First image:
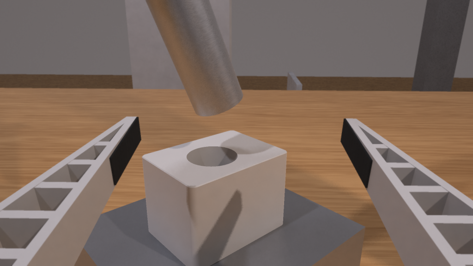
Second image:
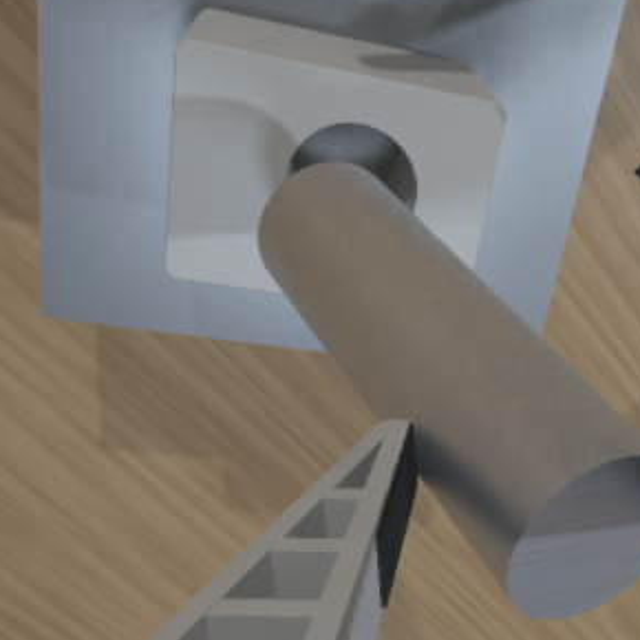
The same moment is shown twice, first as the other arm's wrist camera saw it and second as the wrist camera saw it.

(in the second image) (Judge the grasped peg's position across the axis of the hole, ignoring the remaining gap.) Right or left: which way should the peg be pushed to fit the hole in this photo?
It should be pushed to the right.

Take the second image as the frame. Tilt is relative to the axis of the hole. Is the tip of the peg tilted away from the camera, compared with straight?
No

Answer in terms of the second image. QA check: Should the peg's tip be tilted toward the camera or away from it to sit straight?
The tip should be tilted 10° away from the camera.

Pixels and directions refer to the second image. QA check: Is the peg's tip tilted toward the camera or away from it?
The tip is tilted 10° toward the camera.

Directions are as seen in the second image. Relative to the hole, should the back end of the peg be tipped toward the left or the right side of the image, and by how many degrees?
Toward the left side, 19 degrees
